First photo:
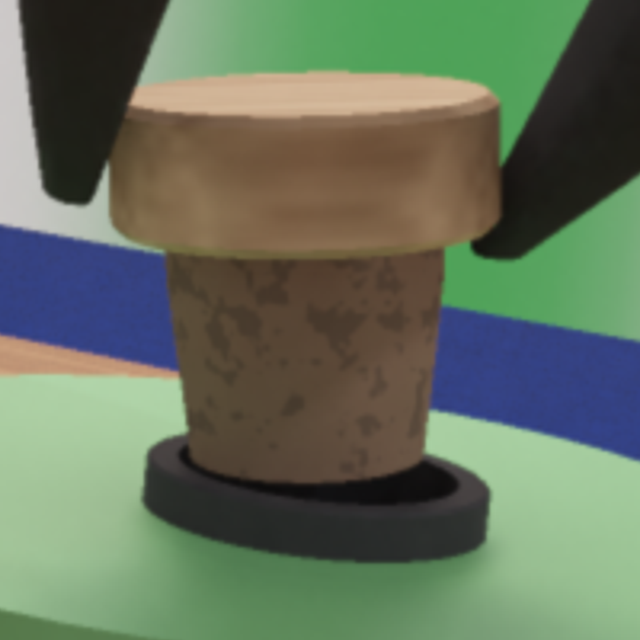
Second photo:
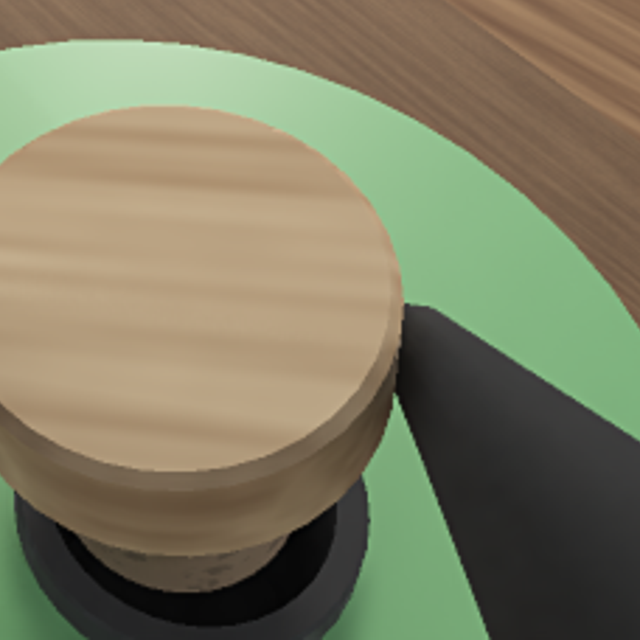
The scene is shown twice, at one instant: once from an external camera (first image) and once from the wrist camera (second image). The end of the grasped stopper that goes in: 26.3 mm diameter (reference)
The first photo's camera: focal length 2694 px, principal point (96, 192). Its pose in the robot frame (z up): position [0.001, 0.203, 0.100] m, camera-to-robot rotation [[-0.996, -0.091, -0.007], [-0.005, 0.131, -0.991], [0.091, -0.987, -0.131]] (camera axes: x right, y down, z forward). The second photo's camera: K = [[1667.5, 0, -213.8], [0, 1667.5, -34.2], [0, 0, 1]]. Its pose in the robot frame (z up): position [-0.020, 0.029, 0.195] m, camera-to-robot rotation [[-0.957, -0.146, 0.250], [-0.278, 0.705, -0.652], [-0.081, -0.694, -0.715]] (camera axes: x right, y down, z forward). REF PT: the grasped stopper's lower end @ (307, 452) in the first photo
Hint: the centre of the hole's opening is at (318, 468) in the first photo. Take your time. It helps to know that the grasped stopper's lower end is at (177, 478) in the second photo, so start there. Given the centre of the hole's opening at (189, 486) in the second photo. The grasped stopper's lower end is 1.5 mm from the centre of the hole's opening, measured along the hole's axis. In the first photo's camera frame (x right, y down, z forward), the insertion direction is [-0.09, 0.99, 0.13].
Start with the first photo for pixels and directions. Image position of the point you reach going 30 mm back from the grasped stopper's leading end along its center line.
(302, 142)
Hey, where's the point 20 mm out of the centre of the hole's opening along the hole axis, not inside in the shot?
(339, 263)
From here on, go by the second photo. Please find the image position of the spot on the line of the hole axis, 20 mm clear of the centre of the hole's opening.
(210, 378)
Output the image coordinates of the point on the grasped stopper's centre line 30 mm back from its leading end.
(165, 305)
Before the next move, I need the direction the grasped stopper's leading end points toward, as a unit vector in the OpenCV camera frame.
[0.20, 0.69, 0.69]
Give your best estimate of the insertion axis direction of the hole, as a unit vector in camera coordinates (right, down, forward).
[0.08, 0.69, 0.72]
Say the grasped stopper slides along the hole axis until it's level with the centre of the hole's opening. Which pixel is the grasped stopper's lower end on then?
(176, 485)
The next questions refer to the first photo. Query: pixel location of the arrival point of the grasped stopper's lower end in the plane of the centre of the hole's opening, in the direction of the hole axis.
(305, 467)
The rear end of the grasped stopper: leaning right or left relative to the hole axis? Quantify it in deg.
left, 7°
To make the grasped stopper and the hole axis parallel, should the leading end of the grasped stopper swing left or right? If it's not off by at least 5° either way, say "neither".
left
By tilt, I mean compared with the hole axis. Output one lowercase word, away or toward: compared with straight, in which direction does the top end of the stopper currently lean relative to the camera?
toward
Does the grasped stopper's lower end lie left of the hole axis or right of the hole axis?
left
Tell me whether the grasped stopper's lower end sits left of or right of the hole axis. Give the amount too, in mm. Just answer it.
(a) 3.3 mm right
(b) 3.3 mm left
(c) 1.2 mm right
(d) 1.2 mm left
d
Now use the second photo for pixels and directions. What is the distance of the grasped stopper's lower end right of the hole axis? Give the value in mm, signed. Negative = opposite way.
-1.2
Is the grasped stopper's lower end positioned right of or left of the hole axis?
left
